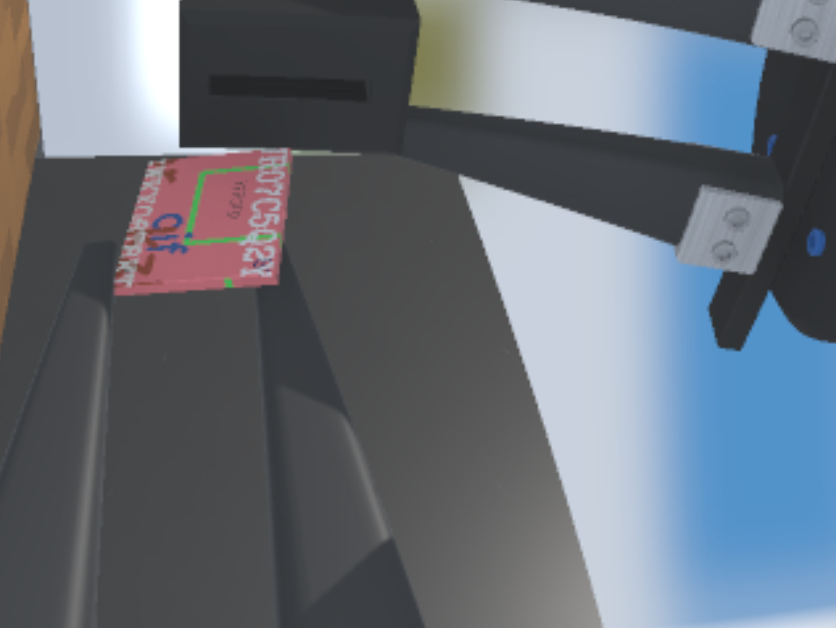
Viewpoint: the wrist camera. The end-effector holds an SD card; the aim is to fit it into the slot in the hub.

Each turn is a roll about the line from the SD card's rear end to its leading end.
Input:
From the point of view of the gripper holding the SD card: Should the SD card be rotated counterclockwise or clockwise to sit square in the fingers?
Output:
Clockwise

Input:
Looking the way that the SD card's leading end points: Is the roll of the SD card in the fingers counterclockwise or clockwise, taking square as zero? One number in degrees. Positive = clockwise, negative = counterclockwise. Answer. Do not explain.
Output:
-12.8

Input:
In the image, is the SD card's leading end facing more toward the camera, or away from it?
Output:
Away

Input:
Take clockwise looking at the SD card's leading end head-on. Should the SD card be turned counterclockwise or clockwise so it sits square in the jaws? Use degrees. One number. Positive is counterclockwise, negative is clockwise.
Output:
+12.8

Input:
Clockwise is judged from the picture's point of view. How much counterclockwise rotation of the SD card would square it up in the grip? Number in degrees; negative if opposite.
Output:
-12.8
